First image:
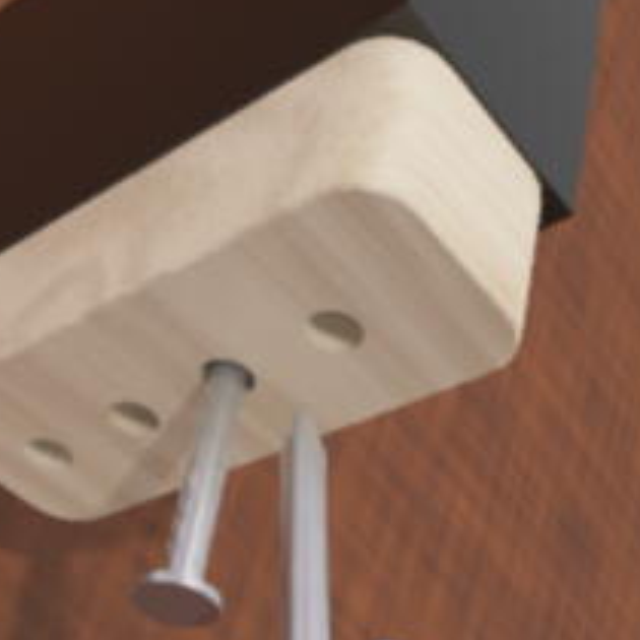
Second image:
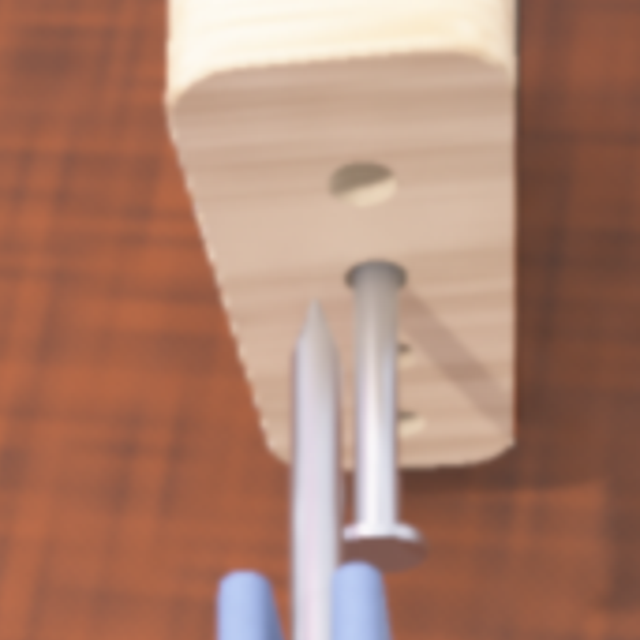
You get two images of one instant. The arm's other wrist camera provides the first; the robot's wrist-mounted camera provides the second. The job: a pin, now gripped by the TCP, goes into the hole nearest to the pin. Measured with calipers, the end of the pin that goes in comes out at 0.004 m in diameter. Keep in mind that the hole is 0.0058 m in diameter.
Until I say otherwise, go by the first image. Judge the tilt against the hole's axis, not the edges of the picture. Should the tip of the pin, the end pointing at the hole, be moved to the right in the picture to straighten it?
Yes
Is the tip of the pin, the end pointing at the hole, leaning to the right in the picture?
No
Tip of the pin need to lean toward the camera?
Yes
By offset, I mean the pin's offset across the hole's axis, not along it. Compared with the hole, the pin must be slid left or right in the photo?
Right
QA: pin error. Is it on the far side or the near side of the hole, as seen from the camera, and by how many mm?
Near side, 3.5 mm
